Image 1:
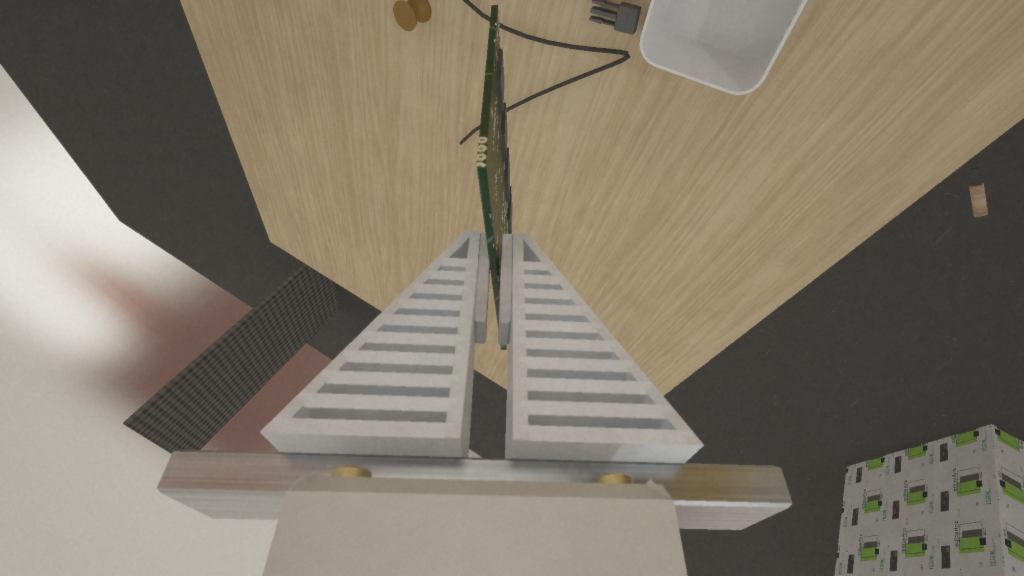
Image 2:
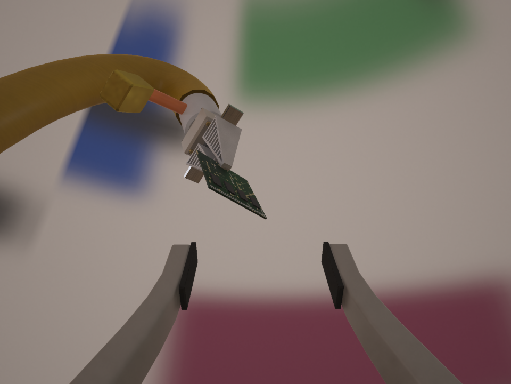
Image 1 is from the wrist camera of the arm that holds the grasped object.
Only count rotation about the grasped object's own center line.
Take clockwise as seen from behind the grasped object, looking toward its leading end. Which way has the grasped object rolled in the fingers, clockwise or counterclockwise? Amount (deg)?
6° counterclockwise
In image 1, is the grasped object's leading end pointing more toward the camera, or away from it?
away
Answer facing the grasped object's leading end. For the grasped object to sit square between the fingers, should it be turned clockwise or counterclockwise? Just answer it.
counterclockwise
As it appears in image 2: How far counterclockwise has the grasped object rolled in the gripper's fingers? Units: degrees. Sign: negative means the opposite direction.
-6
